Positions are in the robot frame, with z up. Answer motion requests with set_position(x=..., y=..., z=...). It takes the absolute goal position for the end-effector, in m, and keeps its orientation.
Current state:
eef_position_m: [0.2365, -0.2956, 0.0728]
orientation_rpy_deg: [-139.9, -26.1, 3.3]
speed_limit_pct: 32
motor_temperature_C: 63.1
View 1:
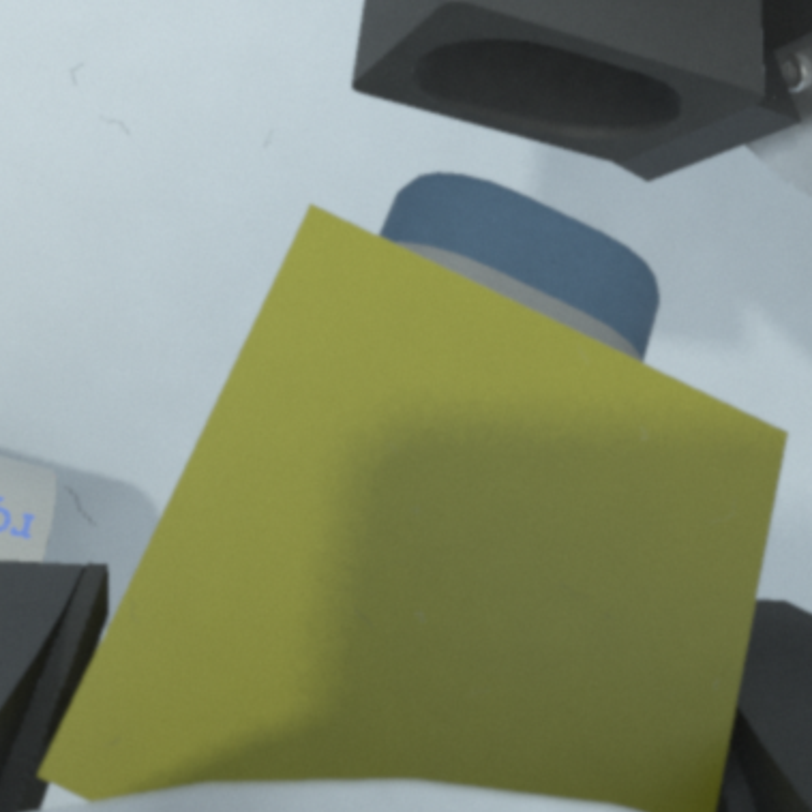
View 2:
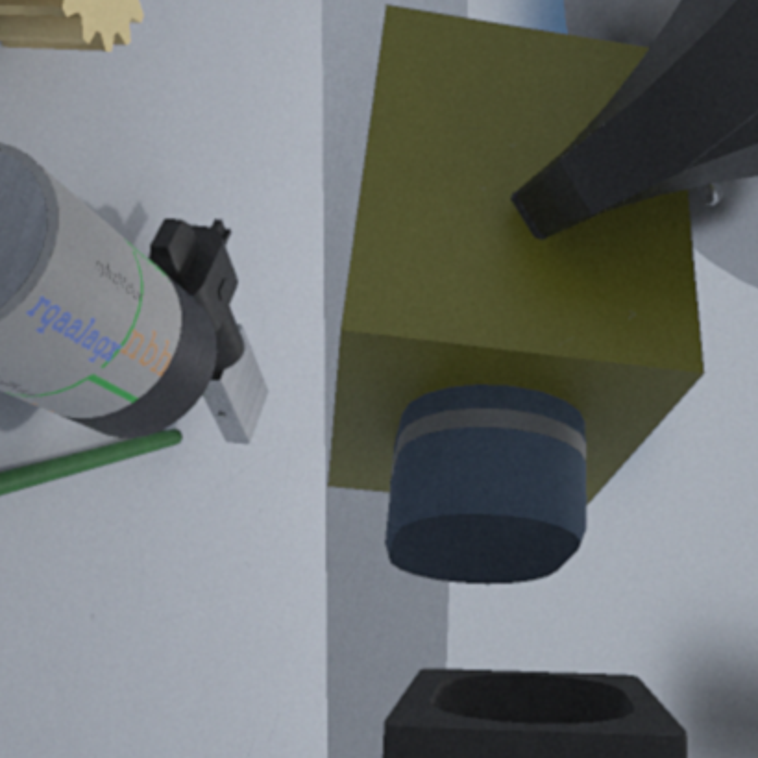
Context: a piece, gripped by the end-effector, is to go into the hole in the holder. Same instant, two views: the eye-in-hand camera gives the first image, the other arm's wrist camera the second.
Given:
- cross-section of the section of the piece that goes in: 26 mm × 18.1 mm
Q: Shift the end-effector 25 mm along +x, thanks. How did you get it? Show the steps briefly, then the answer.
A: Now at [0.2365, -0.2956, 0.0728]
Move by [0.0250, 0.0000, 0.0000]
x: 0.2365 + 0.0250 = 0.2615
y: -0.2956 + 0.0000 = -0.2956
z: 0.0728 + 0.0000 = 0.0728
Final answer: set_position(x=0.2615, y=-0.2956, z=0.0728)
